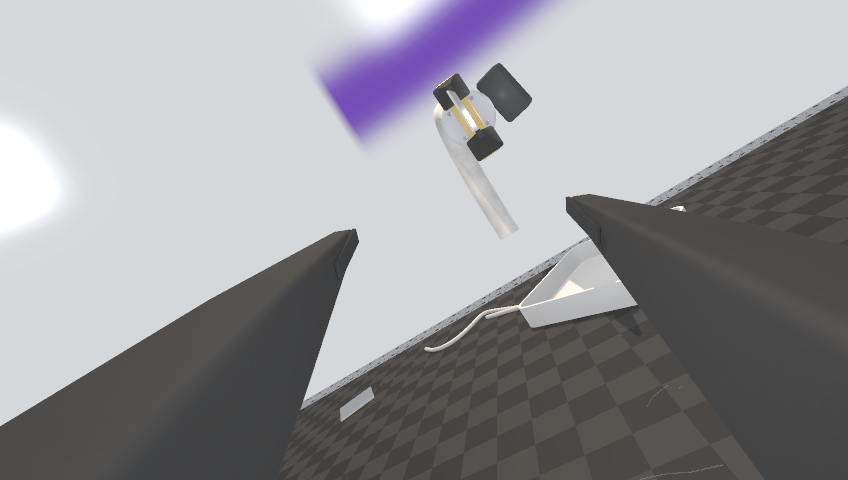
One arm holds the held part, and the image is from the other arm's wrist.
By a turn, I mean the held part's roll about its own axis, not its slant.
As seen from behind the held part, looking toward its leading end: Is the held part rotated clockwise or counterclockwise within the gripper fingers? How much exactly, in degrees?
0°
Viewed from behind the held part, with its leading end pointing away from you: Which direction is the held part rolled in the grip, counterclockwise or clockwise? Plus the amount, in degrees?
0°
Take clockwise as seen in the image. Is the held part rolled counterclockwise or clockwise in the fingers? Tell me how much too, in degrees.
0°
